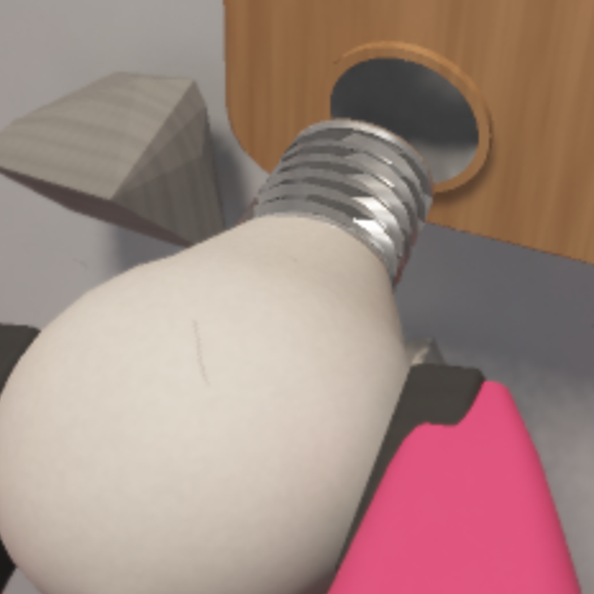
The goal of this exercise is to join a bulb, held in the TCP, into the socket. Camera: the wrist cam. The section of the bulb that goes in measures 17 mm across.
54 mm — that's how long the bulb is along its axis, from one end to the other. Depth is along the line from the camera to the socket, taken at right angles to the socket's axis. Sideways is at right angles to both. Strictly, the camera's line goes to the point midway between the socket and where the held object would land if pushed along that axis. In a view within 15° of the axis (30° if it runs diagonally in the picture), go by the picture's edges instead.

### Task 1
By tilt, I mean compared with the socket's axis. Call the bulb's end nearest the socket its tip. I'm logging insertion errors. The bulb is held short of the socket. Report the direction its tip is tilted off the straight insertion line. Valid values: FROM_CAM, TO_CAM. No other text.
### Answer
TO_CAM

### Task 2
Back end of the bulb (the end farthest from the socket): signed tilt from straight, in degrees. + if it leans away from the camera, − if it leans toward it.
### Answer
3°

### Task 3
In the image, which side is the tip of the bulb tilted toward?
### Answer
Left

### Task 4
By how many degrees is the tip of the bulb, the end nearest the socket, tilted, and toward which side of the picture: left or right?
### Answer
5° to the left

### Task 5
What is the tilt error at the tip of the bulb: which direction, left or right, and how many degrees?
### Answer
Left, 5°
